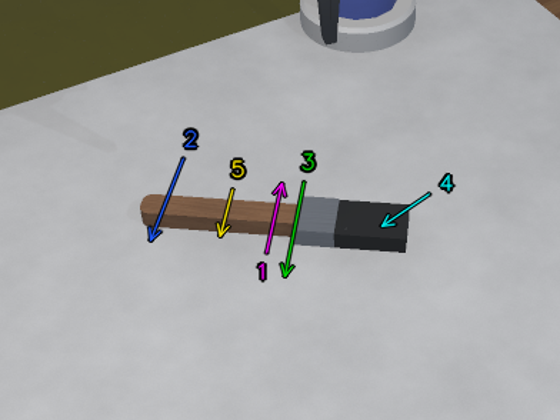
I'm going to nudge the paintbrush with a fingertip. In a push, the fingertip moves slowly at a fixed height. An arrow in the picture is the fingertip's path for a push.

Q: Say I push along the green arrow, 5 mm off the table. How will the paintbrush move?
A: It slides, and turns clockwise by about 35° (seen from above).
